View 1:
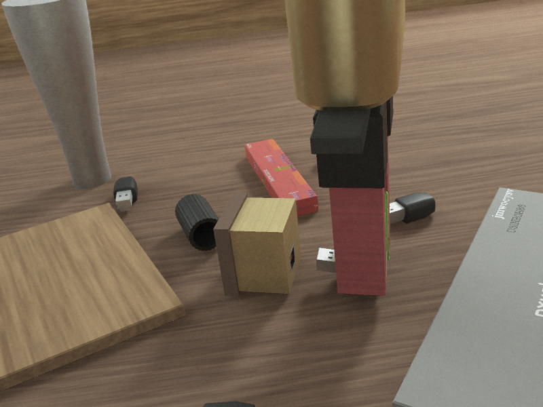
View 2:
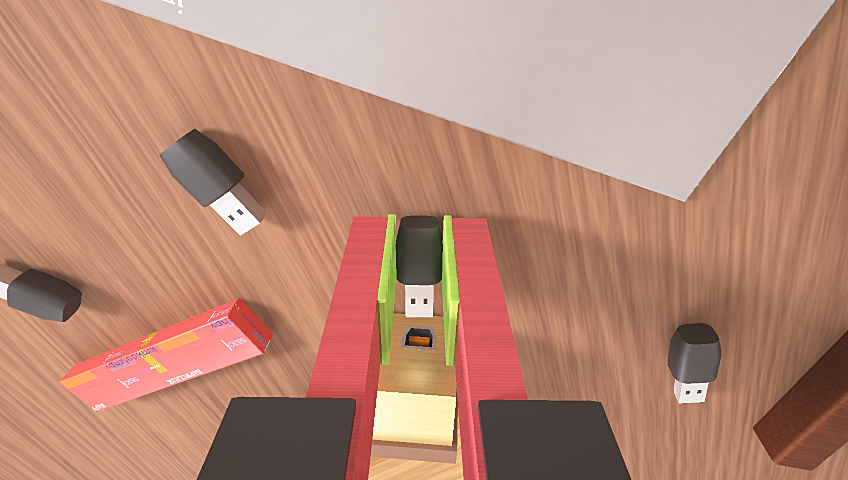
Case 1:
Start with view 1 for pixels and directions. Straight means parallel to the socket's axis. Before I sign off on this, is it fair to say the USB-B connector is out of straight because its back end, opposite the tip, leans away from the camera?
Yes
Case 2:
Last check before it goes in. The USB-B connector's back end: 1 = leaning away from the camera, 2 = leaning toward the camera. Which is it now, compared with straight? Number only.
1
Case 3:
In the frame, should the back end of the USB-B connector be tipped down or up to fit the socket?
up
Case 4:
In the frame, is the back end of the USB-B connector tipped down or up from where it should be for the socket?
down
